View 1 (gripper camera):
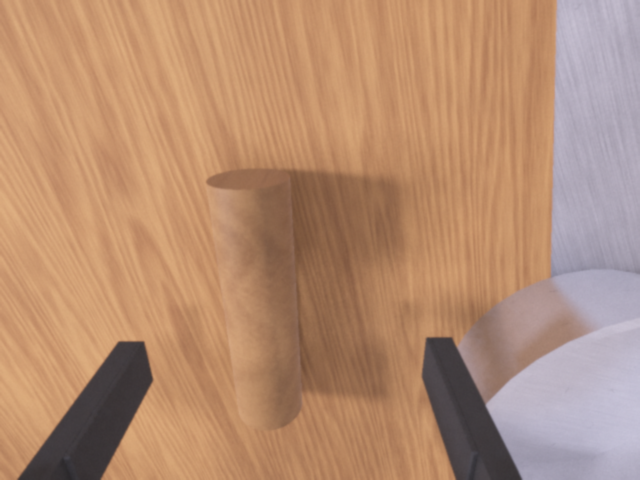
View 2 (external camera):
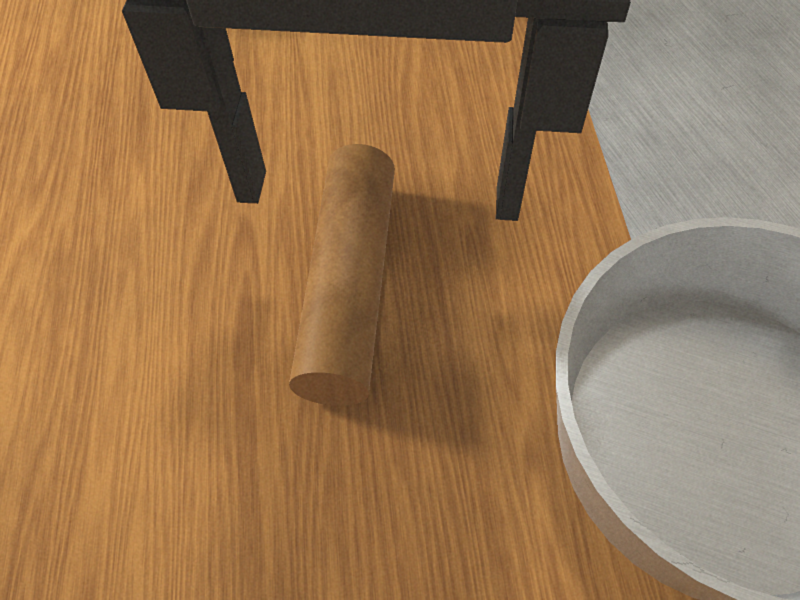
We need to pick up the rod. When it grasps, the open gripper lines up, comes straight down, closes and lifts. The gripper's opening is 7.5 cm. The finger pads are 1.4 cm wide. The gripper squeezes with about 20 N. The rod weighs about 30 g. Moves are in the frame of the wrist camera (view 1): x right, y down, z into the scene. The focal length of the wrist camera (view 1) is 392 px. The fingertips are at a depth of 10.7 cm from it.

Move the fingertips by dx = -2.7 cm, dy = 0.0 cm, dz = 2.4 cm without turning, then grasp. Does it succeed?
No.
